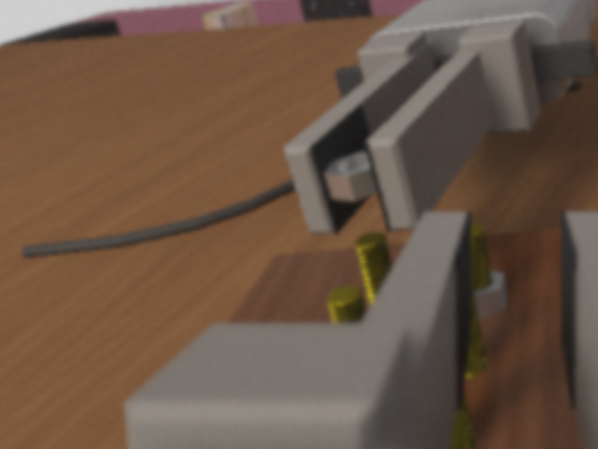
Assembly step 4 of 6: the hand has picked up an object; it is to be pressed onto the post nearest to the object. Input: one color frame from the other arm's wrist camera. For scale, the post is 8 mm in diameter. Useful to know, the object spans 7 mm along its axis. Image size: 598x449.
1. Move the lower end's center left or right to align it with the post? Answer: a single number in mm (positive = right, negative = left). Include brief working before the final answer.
Lower end at [361, 189], post at [370, 238]
Gap along the axis ≈ 13.2 mm
Pushed straight on, it lands at [371, 236]
Its miss has a component of 1.6 px right
Scale that way ≈ 4.04 px/mm
Offset = 1.6 / 4.04 = 0.4 mm
Answer: -0.4

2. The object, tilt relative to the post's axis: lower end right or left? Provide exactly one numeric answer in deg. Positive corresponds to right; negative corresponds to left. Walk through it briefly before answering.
Lower end at [361, 189]
10 mm back along its center line: [350, 151]
If it were straight, that would be at [352, 151]
The difference has a component of 1.9 px left
At about 4.22 px/mm, that's 1.9 / 4.22 = 0.5 mm
Its rear end leans asin(0.5 / 10) = 3° that way, so its lower end points right
Answer: +3
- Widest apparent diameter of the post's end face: 31 px
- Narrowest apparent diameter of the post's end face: 13 px
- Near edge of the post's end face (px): [372, 244]
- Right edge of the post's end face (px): [385, 235]
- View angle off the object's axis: 69°
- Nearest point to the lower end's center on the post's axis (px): [359, 190]
